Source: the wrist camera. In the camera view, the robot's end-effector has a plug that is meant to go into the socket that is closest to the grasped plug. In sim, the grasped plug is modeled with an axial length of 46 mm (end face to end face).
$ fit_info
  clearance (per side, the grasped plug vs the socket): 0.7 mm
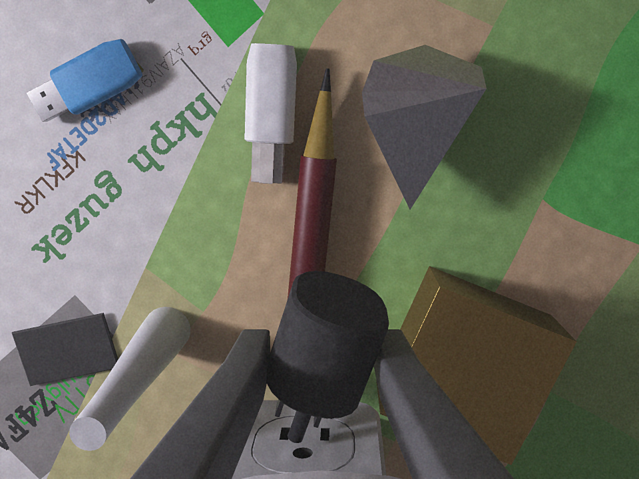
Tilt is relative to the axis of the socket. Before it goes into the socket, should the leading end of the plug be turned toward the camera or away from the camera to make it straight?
toward
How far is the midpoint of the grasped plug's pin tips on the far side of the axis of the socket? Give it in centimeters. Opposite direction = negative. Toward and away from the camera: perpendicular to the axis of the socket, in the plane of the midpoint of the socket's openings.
0.33
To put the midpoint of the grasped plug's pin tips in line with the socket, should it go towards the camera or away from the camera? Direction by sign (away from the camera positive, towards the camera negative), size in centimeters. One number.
-0.33
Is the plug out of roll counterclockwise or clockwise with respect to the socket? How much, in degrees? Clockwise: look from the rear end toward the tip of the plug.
counterclockwise, 2 degrees
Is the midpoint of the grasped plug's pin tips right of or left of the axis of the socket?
left
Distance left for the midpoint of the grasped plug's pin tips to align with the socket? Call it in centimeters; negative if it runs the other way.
-0.25
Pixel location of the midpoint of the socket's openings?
(303, 442)
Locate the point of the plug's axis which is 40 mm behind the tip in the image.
(334, 317)
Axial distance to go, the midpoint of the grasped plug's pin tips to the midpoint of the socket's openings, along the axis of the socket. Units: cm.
0.35 cm
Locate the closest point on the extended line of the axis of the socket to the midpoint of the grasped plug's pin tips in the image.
(303, 432)
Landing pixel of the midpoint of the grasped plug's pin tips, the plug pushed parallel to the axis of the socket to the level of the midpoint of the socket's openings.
(295, 437)
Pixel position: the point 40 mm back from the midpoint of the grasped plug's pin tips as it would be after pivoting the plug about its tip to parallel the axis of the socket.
(294, 304)
